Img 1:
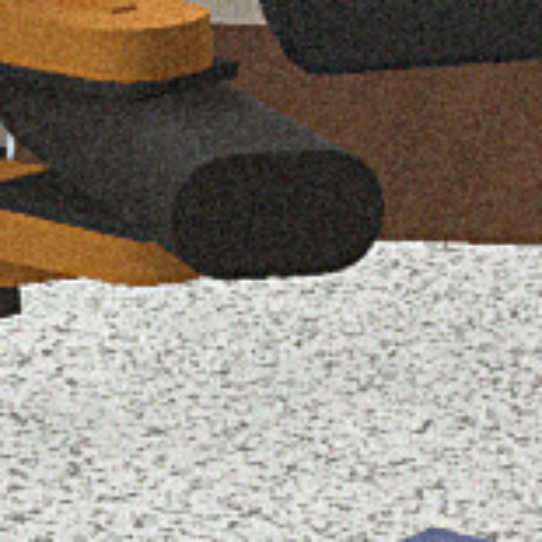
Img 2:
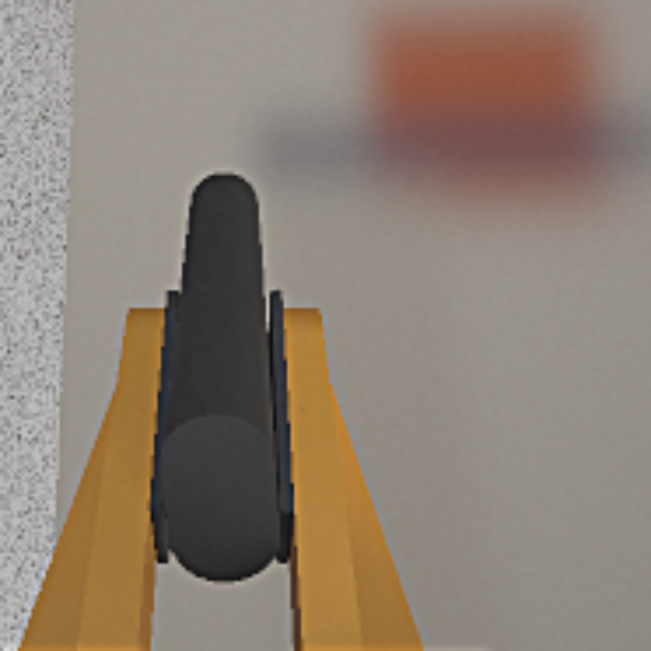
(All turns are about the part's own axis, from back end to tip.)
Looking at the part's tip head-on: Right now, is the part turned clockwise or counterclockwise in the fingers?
clockwise
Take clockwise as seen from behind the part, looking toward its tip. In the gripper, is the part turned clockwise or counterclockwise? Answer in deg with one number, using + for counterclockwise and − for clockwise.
4.7
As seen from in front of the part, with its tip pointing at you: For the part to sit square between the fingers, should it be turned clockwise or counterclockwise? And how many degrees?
counterclockwise, 4.7°
